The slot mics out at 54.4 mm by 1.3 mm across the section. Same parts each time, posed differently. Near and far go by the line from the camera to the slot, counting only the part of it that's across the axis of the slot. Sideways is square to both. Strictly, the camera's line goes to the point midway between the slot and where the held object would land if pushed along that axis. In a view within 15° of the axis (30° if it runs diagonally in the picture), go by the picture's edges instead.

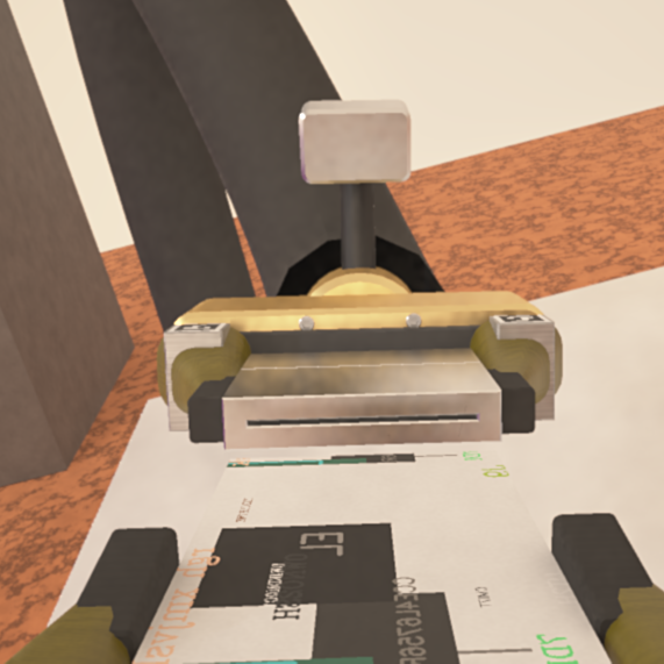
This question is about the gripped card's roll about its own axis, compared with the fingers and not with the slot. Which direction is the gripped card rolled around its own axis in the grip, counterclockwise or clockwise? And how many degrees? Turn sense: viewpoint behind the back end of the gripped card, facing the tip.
0°
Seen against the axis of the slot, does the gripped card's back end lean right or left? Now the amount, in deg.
0°
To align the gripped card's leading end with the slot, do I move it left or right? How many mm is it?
0.0 mm
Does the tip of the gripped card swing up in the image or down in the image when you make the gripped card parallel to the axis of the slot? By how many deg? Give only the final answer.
0°
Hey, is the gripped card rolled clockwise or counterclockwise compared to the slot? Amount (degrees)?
0°
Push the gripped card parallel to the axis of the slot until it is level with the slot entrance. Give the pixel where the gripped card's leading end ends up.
x=362, y=420

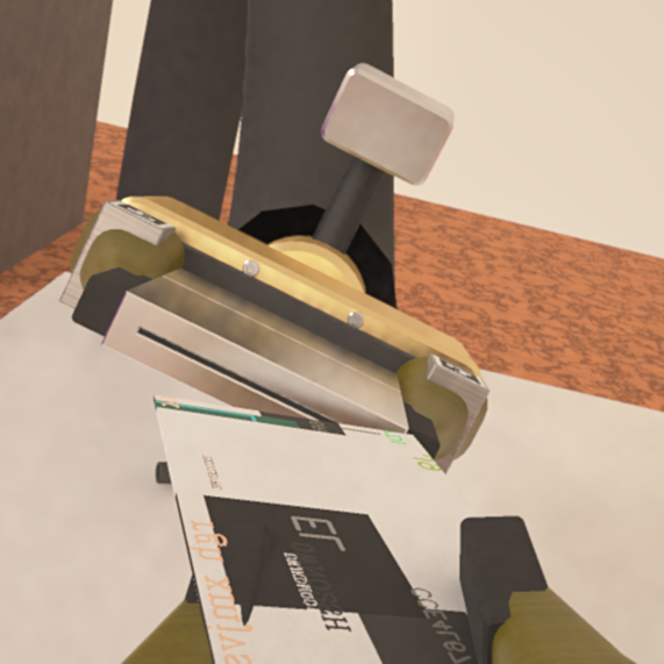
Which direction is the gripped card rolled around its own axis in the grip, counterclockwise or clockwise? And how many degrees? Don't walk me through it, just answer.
18° clockwise
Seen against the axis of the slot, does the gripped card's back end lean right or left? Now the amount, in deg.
17° right
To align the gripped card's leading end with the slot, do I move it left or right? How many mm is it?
7.9 mm left
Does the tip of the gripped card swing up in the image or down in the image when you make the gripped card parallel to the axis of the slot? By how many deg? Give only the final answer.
10° down
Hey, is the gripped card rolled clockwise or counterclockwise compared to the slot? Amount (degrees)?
11° counterclockwise
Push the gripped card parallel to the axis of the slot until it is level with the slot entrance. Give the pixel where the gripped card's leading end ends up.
x=294, y=404

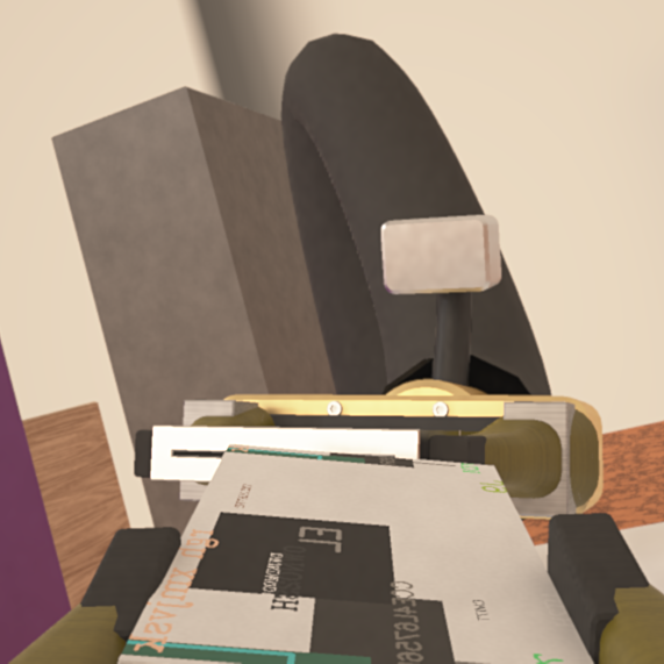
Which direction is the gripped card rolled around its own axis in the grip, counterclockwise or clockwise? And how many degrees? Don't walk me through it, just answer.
7° clockwise
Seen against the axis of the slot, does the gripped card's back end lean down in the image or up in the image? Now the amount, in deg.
16° down
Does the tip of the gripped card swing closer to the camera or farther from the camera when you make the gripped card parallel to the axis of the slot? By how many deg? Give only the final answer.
20° closer
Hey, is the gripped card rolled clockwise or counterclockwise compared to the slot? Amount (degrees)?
7° clockwise
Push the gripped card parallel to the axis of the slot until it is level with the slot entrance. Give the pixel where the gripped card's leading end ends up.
x=380, y=455

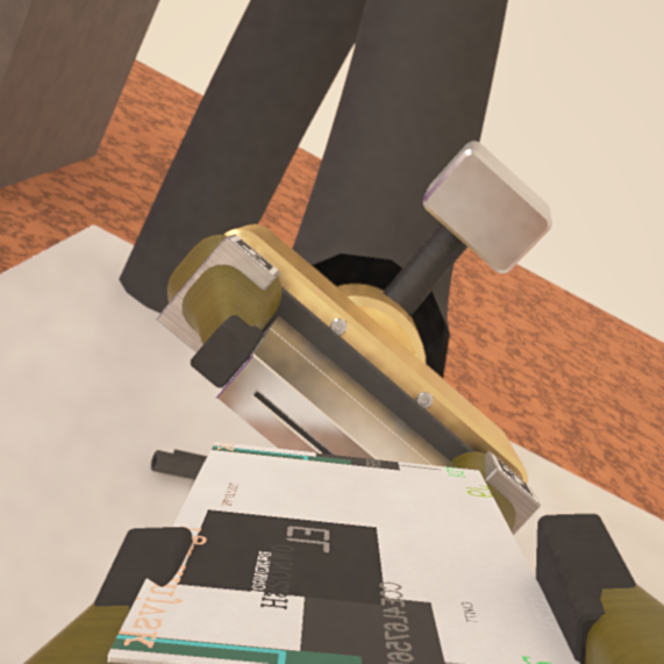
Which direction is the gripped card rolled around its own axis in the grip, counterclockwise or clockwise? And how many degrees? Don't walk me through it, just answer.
9° clockwise
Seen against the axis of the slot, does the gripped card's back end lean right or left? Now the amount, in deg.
2° right
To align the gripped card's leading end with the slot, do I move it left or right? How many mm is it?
0.8 mm right
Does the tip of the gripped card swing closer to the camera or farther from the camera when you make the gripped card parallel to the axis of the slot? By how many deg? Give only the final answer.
1° closer
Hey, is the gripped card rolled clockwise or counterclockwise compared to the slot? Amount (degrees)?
34° counterclockwise
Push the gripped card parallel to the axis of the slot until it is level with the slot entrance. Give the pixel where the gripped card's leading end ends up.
x=348, y=444

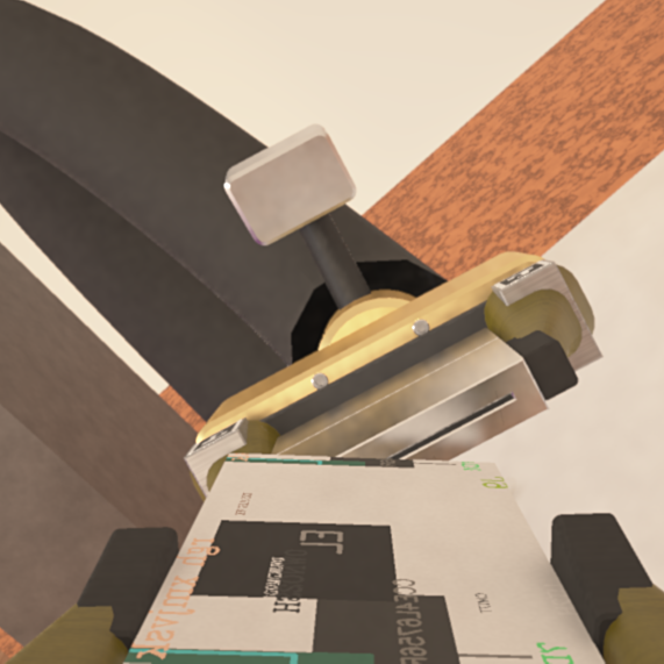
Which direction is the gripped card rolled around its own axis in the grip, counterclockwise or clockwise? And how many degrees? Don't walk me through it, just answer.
4° clockwise
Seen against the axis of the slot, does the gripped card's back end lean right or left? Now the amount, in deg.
1° right
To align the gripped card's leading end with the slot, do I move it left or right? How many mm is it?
8.2 mm right
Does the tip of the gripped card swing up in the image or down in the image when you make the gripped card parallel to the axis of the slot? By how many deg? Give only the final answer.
1° down
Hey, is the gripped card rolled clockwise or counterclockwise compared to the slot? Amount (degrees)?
31° clockwise
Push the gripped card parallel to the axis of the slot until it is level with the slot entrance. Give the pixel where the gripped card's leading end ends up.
x=362, y=448

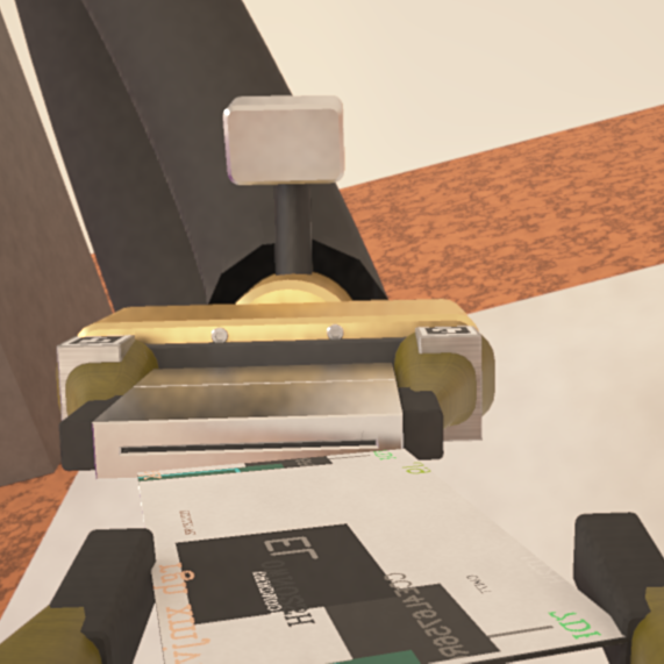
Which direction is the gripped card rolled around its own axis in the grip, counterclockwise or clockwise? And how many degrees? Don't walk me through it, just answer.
1° clockwise
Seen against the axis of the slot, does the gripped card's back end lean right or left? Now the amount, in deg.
15° right
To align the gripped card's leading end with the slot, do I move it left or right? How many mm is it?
6.4 mm left
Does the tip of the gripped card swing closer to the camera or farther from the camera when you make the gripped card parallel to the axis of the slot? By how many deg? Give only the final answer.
6° closer
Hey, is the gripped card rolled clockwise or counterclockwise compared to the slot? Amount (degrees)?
1° clockwise
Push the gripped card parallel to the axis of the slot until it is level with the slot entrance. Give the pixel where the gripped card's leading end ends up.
x=281, y=446

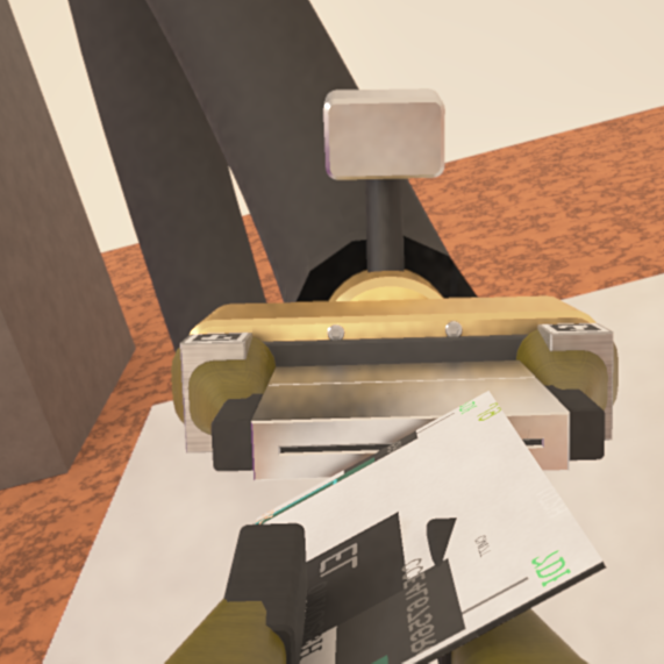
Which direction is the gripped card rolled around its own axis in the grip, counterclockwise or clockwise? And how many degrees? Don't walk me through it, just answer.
28° counterclockwise
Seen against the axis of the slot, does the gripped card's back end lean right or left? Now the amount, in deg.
0°
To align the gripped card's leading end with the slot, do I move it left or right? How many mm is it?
8.1 mm right
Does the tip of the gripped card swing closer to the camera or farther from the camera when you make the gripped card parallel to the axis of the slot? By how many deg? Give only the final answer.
0°
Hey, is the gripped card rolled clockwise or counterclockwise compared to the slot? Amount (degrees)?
28° counterclockwise
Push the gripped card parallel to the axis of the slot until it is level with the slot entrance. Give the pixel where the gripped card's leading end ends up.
x=373, y=452

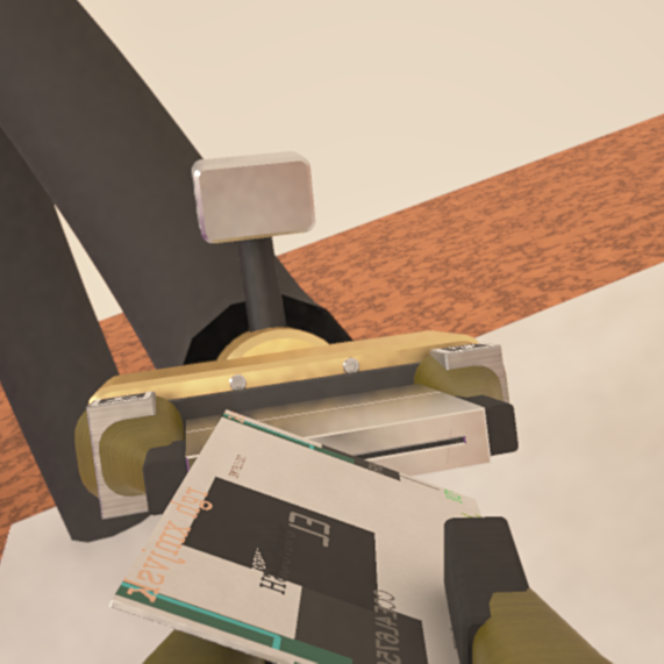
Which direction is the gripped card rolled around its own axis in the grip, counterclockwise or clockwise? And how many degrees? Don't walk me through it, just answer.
22° clockwise
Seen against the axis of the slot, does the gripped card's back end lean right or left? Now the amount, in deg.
11° left
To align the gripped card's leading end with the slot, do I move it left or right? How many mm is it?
0.5 mm right
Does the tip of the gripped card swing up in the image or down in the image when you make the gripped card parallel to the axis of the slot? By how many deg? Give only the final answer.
7° down
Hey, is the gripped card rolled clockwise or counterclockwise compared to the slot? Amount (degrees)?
27° clockwise
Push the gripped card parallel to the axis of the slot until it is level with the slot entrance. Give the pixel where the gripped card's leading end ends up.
x=342, y=448
